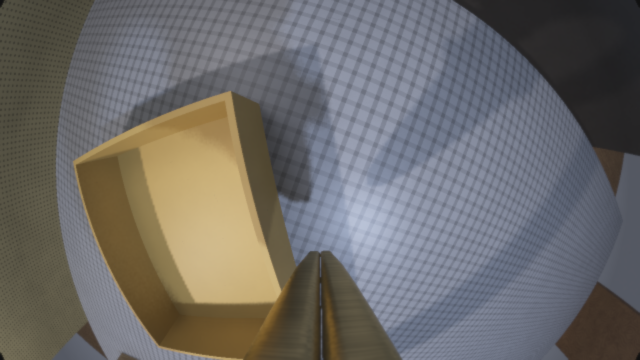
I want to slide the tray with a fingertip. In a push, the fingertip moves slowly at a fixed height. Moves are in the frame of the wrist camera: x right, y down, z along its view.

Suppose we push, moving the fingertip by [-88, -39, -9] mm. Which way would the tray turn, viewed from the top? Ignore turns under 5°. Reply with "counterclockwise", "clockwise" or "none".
counterclockwise
